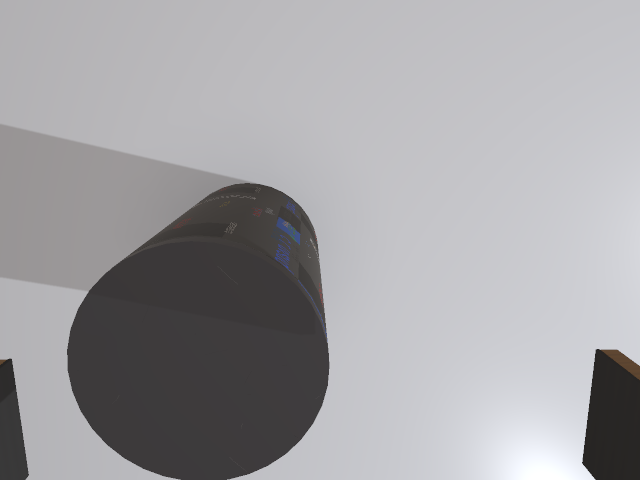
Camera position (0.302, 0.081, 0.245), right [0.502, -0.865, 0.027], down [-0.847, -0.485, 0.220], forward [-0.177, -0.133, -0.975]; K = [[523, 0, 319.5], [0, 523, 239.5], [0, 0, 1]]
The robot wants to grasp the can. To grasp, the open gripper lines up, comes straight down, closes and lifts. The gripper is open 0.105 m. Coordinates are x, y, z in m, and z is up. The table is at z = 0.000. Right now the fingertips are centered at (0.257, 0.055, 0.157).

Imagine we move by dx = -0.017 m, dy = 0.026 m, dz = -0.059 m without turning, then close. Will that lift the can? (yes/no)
yes

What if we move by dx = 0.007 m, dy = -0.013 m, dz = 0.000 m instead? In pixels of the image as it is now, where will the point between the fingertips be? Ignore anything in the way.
(388, 412)
